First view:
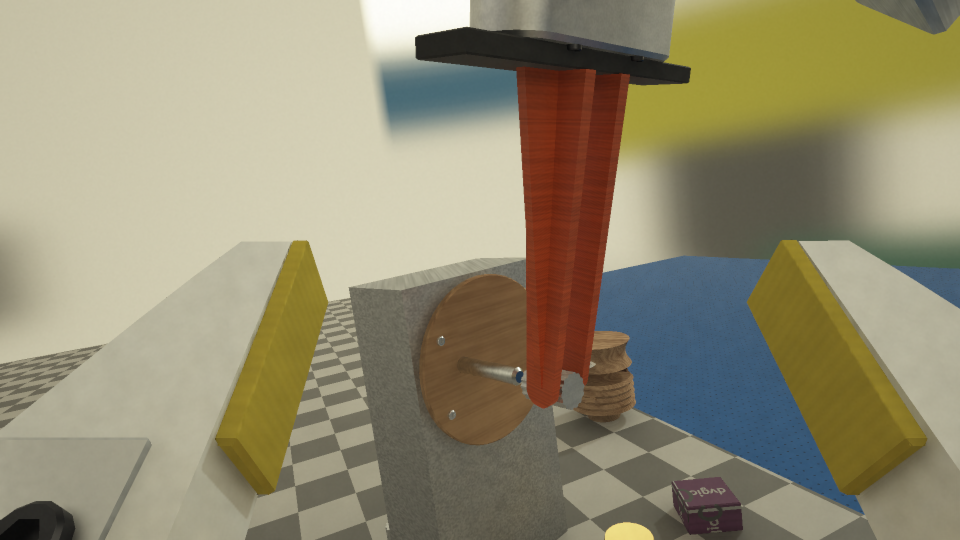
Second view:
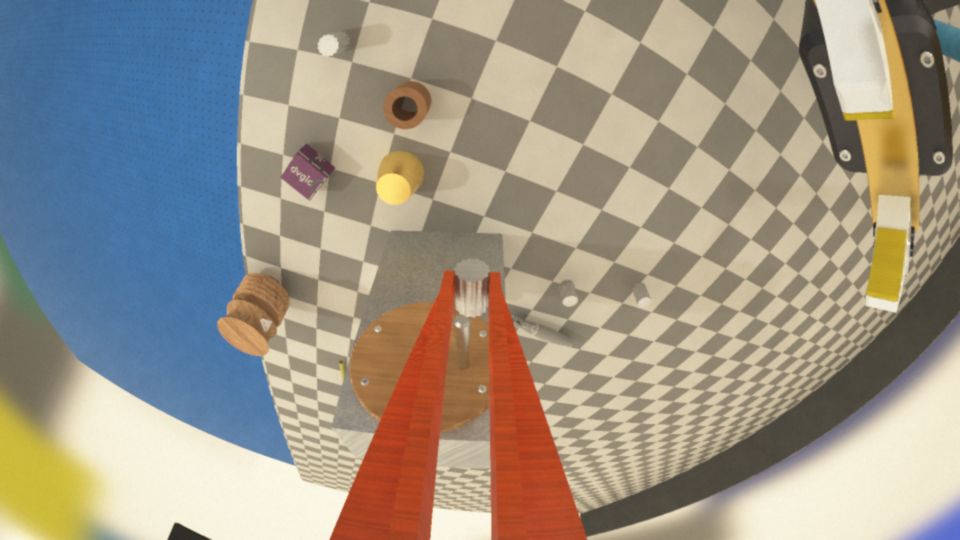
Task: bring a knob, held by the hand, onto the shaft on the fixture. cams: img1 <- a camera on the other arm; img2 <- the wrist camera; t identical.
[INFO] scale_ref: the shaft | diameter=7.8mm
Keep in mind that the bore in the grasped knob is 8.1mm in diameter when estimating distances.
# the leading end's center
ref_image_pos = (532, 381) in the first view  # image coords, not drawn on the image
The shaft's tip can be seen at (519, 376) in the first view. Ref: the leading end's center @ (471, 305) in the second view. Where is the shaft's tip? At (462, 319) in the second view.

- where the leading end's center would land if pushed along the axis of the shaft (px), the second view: (471, 321)
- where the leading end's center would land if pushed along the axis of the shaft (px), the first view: (512, 377)
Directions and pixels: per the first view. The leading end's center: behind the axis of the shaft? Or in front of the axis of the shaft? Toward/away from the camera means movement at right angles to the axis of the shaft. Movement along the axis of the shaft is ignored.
in front
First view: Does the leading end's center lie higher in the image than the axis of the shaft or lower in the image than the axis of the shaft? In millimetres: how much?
lower, 0.9 mm
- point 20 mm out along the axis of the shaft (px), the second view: (461, 288)
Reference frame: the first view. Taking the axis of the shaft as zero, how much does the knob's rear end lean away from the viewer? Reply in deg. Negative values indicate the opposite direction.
0
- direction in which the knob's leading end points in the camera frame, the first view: [-0.67, 0.00, 0.74]
